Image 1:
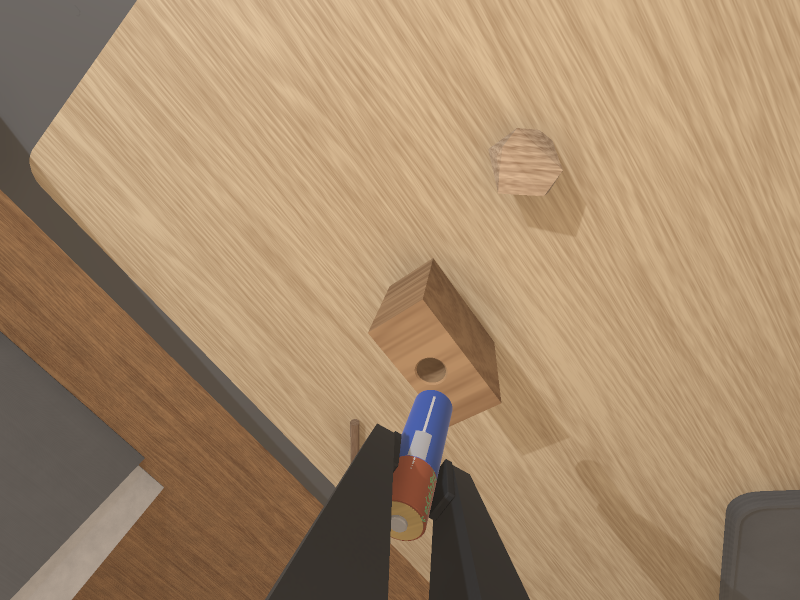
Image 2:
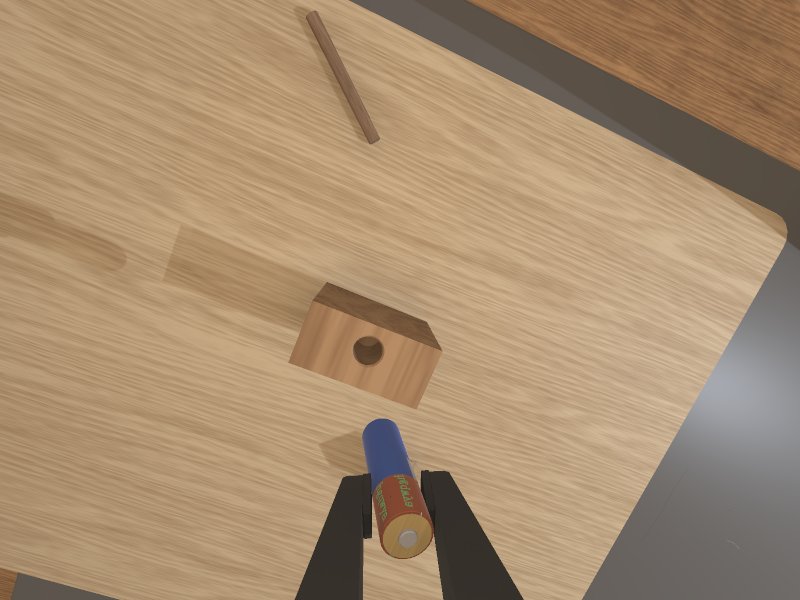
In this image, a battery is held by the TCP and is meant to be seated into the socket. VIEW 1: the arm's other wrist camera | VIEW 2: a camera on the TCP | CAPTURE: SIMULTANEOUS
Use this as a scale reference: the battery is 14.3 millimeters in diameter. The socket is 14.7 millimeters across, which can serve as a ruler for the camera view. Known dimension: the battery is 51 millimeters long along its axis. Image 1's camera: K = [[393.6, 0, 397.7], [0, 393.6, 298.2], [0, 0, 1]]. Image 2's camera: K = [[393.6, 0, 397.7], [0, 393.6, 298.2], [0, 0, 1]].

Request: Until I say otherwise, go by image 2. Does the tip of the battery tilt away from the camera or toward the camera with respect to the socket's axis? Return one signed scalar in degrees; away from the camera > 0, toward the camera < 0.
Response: 0
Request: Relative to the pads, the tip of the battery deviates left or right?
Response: Left
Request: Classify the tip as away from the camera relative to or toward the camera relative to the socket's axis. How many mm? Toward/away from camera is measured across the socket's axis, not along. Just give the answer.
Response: Away, 17.6 mm
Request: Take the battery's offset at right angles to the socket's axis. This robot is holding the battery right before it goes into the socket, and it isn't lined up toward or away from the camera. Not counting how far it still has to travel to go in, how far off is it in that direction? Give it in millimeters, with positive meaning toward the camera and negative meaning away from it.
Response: -17.6 mm
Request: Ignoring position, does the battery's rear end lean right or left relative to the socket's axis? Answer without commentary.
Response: Right
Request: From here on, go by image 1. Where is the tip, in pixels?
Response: [433, 405]
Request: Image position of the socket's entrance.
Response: [431, 371]
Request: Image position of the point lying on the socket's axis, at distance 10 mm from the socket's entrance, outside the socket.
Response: [429, 383]
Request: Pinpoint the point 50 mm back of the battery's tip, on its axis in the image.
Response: [398, 521]
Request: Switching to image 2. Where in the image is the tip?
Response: [380, 435]
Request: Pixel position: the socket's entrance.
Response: [367, 351]
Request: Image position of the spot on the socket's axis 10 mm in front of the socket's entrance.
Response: [367, 358]
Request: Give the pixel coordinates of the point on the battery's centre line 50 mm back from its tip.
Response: [407, 536]
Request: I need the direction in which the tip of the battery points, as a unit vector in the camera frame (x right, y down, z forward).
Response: [-0.18, -0.19, 0.97]
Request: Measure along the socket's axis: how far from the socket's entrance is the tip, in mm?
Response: 47.3 mm
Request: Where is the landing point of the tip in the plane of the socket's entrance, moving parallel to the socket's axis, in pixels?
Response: [378, 385]
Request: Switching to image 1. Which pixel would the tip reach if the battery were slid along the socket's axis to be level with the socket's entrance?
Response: [441, 341]
